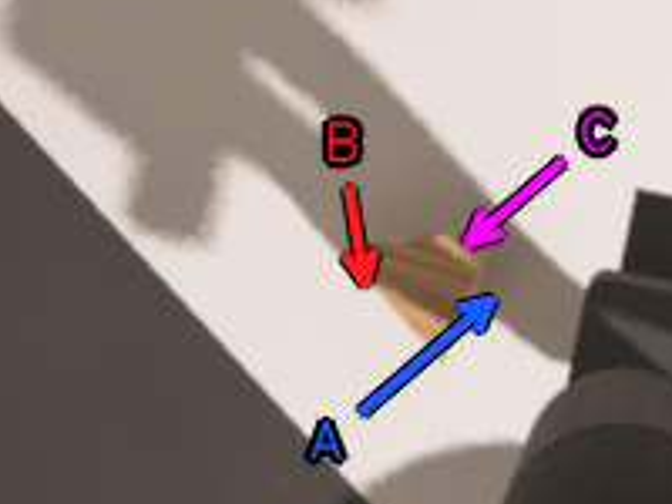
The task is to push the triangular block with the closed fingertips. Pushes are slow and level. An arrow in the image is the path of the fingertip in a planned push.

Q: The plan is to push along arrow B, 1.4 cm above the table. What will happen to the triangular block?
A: It slides, and turns counterclockwise by about 45° (seen from above).
